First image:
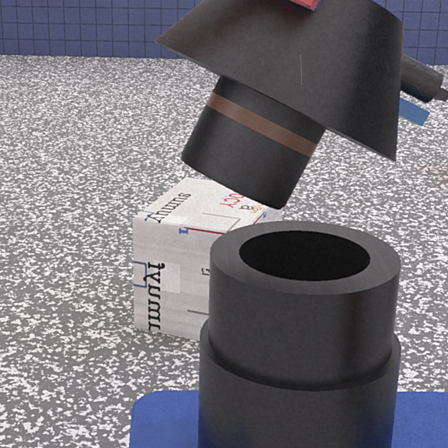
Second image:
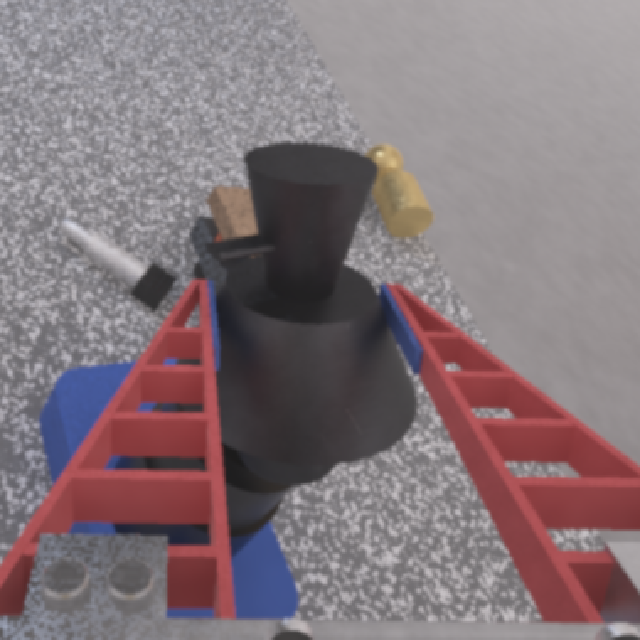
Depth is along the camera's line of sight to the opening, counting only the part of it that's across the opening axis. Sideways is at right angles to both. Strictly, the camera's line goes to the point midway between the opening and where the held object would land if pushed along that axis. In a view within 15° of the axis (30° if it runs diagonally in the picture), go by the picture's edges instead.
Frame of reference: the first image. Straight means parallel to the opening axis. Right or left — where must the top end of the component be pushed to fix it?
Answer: It must be pushed to the left.
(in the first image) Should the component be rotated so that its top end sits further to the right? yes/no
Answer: no
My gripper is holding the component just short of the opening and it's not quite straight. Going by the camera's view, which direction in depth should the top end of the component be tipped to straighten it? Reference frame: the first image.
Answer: Toward the camera
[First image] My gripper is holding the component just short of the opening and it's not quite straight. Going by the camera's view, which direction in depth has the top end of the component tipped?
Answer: Away from the camera
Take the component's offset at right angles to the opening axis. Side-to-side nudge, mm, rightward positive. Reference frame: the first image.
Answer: 16.7 mm
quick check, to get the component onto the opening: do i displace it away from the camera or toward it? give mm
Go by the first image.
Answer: toward the camera, 1.4 mm
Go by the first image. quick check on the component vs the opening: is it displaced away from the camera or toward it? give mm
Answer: away from the camera, 1.4 mm
